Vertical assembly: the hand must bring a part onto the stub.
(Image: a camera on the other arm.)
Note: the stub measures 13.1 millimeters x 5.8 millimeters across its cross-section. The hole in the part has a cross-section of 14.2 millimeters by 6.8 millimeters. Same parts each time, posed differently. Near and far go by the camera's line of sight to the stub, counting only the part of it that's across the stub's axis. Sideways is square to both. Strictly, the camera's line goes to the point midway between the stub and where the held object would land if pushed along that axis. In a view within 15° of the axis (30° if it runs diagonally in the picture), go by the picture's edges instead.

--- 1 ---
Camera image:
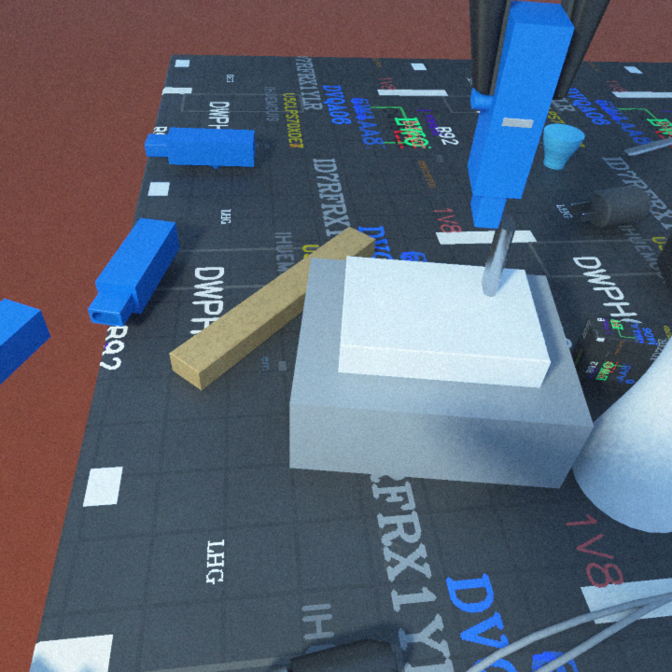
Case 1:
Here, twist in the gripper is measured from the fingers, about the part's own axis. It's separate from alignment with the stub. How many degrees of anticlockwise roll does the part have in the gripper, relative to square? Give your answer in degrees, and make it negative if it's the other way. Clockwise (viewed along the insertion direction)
0

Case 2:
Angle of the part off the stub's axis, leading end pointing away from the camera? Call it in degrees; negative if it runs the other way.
2

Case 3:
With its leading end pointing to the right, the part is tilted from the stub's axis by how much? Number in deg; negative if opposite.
-1

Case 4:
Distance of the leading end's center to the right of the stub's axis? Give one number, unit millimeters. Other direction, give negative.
-10
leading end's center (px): (484, 215)
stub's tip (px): (507, 222)
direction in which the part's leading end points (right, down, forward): [-0.05, 0.70, 0.71]

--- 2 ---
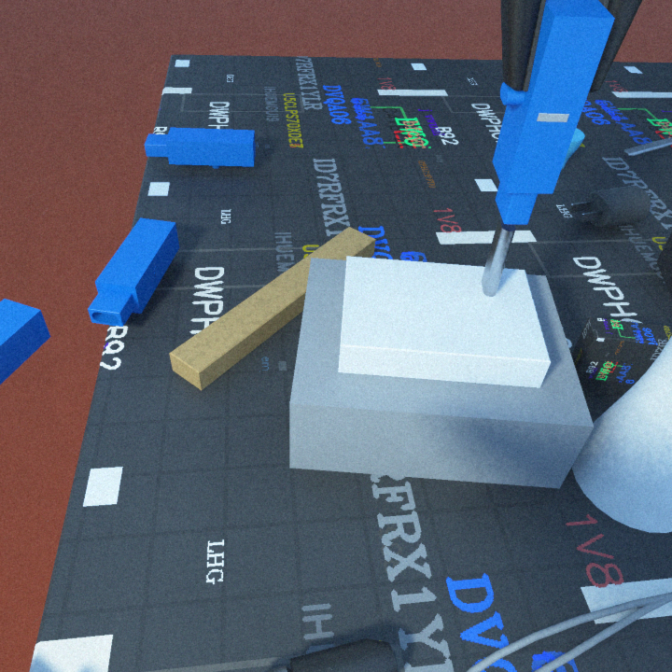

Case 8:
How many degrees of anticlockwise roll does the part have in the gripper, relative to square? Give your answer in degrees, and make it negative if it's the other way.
0

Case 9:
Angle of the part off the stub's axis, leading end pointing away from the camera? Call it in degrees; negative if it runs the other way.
3

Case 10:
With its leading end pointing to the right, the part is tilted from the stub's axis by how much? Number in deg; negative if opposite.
-1

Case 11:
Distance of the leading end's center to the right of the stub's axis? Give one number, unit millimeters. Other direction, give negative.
0
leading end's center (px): (511, 211)
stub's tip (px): (507, 222)
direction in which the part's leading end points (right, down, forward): [-0.05, 0.68, 0.73]

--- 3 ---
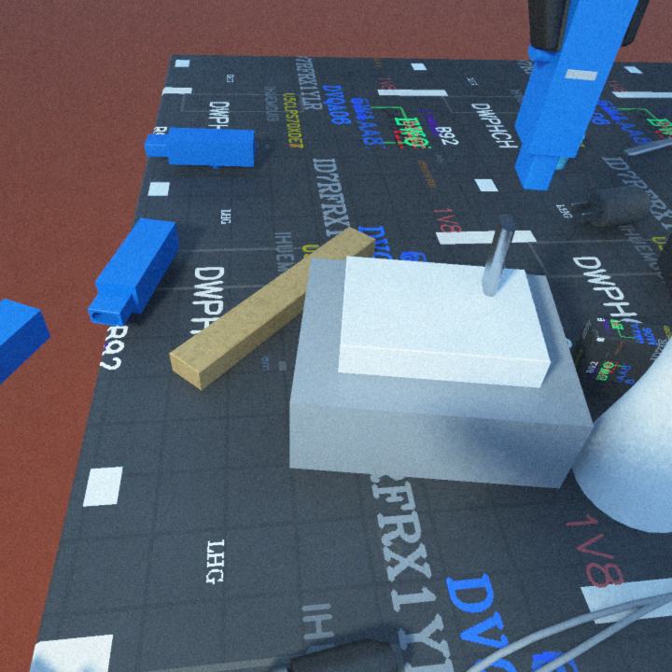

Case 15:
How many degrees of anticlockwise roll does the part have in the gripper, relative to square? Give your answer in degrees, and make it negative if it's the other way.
-19

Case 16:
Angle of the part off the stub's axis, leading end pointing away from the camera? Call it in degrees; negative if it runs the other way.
1

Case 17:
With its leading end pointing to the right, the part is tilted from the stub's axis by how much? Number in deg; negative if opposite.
-3

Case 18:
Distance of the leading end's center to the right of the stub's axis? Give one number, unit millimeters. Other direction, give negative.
4
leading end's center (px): (530, 178)
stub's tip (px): (507, 222)
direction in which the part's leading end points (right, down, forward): [-0.09, 0.70, 0.71]

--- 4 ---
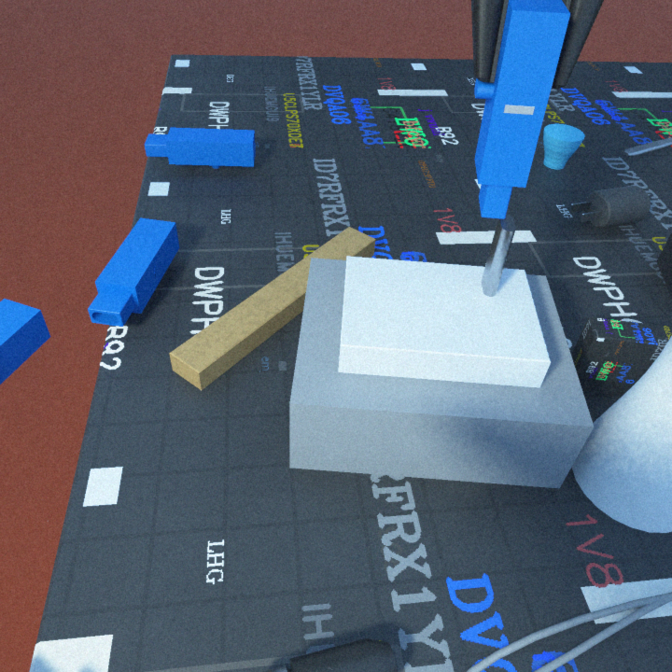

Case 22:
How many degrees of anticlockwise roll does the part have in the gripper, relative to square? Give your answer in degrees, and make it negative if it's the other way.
0

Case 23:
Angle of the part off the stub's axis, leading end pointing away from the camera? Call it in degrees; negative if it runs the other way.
-1

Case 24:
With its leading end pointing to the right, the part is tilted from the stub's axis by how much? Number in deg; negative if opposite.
2

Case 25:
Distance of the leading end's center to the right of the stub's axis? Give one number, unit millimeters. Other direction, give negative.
-8
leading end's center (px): (491, 207)
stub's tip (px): (507, 222)
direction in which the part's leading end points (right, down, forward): [-0.03, 0.74, 0.67]

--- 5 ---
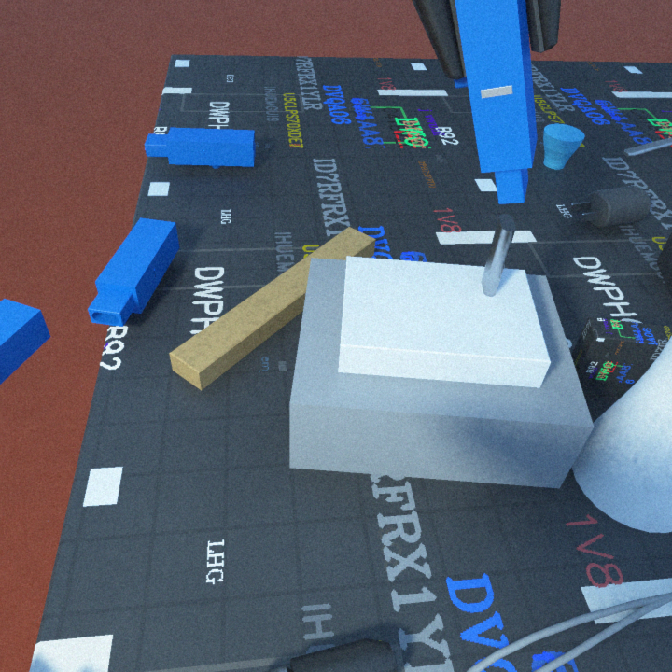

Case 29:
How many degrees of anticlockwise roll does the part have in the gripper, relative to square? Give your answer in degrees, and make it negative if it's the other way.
-23

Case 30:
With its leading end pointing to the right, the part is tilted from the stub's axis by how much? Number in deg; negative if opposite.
19

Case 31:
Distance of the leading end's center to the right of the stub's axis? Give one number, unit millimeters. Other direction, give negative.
-1
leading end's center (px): (513, 191)
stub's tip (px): (507, 222)
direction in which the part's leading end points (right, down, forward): [0.28, 0.71, 0.64]

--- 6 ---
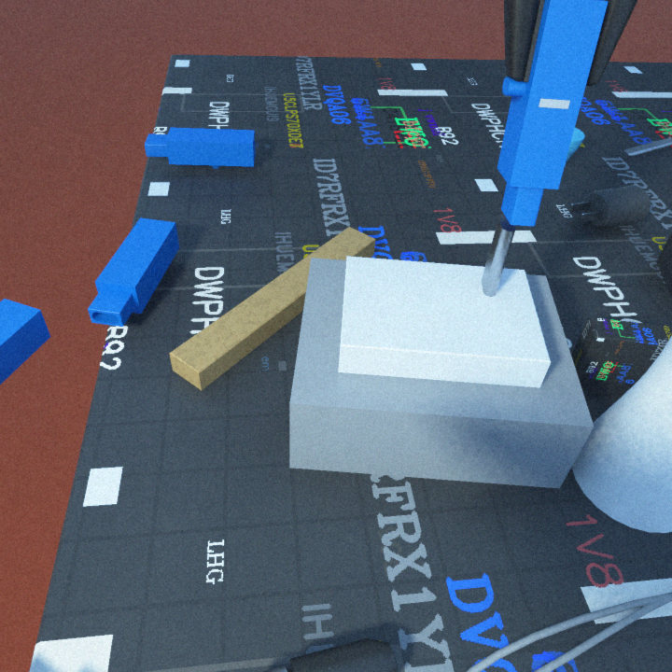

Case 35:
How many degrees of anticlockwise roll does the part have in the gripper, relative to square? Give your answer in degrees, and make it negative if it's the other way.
0

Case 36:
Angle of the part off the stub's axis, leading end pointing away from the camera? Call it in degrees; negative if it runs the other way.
-10

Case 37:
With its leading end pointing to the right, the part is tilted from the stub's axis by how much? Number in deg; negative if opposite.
3

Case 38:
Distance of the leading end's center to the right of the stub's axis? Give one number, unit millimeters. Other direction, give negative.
3
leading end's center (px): (517, 217)
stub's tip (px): (507, 222)
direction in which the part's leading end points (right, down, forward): [-0.06, 0.84, 0.54]

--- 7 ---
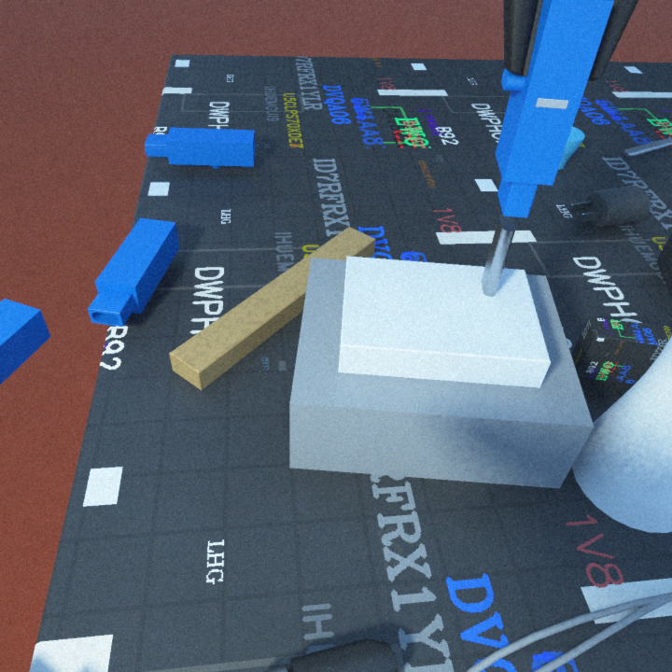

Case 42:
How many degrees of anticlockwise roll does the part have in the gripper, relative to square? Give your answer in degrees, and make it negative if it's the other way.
0

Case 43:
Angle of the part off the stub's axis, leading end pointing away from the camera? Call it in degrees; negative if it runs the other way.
0

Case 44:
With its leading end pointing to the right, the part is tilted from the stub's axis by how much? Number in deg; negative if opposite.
0

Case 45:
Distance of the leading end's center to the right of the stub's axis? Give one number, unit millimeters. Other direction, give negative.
0
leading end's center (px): (512, 205)
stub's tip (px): (507, 222)
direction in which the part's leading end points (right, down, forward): [-0.06, 0.73, 0.68]

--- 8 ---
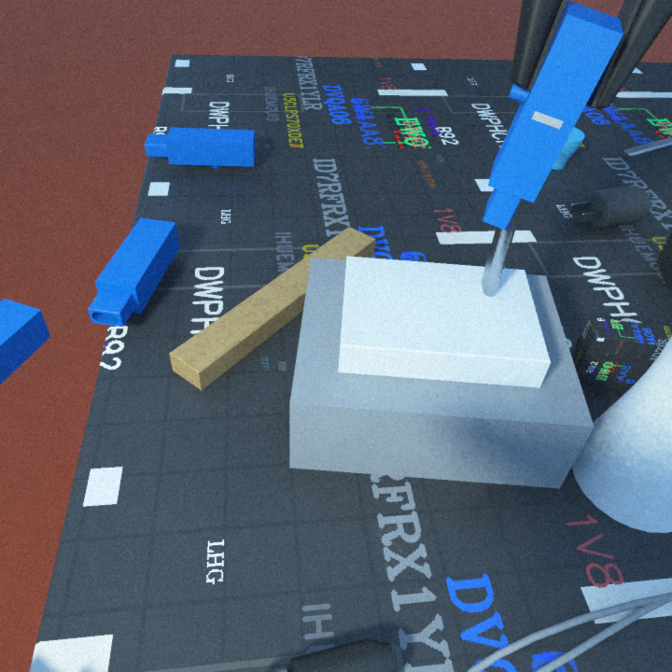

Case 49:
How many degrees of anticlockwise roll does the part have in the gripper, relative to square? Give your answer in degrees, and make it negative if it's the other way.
-14

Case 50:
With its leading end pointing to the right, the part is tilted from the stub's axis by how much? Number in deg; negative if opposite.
-10

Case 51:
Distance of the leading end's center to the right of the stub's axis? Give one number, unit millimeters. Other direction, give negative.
-5
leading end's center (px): (496, 216)
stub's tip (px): (507, 222)
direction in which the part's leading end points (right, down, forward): [-0.24, 0.70, 0.67]
